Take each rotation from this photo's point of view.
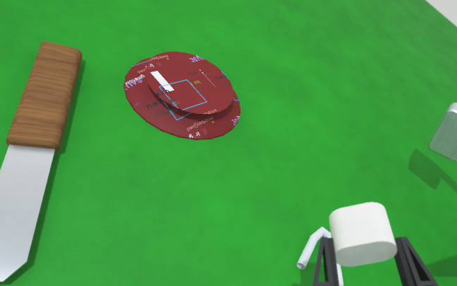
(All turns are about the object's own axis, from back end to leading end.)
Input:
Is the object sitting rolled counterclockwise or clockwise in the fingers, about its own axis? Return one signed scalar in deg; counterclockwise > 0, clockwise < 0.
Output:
19
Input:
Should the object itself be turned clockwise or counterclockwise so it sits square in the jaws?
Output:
Clockwise
